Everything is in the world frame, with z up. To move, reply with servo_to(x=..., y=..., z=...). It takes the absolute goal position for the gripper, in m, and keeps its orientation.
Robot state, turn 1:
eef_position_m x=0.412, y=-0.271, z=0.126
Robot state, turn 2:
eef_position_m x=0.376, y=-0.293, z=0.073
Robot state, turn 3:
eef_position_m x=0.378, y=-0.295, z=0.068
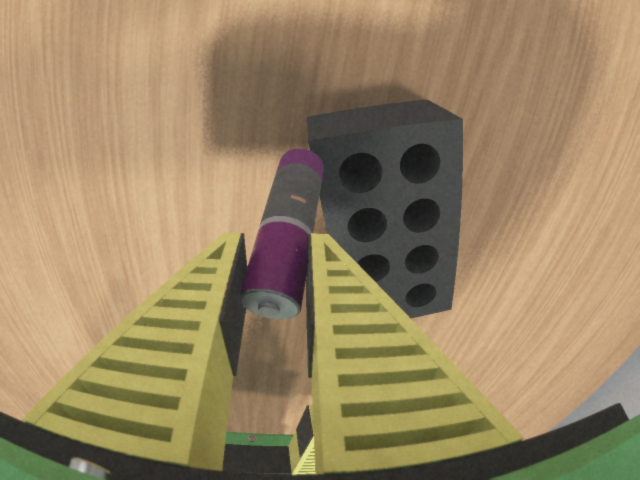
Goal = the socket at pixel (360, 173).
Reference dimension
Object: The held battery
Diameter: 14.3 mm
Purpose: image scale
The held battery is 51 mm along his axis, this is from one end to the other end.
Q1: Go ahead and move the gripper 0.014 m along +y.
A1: servo_to(x=0.378, y=-0.281, z=0.068)
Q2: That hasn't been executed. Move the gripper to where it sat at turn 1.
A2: servo_to(x=0.412, y=-0.271, z=0.126)
